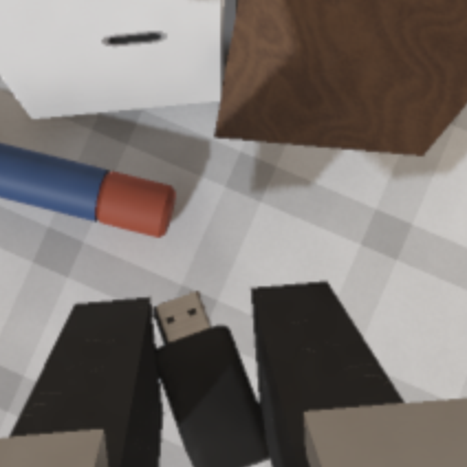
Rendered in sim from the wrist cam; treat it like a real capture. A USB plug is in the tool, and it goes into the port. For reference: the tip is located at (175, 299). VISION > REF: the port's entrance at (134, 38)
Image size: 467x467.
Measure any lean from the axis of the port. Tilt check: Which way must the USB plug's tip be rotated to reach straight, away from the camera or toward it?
The tip must be rotated 14° toward the camera.
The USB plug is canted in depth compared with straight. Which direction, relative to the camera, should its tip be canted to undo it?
Toward the camera
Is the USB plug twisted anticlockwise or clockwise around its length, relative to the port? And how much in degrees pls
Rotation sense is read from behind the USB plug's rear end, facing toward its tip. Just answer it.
0°
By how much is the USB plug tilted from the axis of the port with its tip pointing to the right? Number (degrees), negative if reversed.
-14
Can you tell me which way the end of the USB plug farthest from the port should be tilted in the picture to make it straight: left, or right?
Left
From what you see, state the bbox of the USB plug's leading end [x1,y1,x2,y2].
[150, 289, 199, 309]
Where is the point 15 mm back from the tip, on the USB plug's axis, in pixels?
(207, 386)
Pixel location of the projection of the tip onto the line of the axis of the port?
(157, 301)
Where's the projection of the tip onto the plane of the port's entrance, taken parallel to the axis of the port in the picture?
(152, 37)
